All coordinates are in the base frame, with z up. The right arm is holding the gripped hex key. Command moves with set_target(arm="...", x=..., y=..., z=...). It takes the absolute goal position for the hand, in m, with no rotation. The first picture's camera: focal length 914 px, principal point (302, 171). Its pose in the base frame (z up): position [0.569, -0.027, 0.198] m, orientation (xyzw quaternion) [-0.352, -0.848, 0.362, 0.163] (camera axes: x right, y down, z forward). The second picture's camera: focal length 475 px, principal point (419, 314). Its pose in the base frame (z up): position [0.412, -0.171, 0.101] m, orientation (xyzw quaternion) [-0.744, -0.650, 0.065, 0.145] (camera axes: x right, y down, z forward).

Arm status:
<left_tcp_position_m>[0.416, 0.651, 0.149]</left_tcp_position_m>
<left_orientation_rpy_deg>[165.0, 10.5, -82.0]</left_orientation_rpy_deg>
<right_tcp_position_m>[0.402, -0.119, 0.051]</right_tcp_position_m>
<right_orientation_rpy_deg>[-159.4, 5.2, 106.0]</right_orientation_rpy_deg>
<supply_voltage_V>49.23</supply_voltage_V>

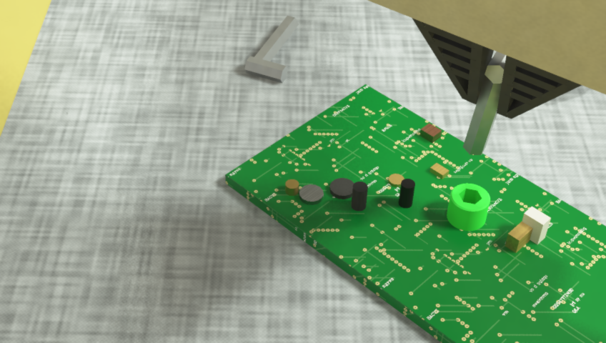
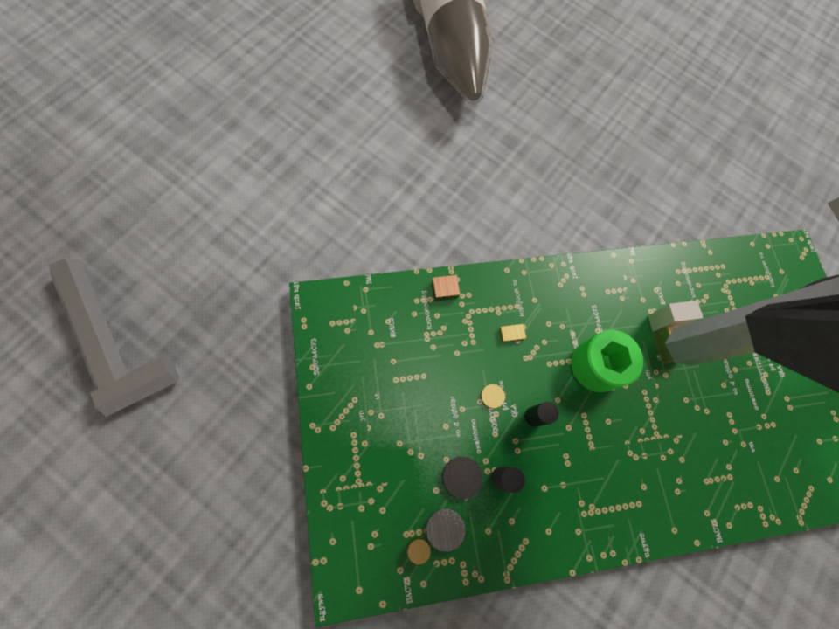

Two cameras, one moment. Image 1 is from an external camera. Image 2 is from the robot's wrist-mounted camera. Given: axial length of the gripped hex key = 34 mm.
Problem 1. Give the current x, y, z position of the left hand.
[0.416, 0.651, 0.149]

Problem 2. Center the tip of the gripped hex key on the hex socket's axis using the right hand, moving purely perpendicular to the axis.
set_target(arm="right", x=0.399, y=-0.119, z=0.051)
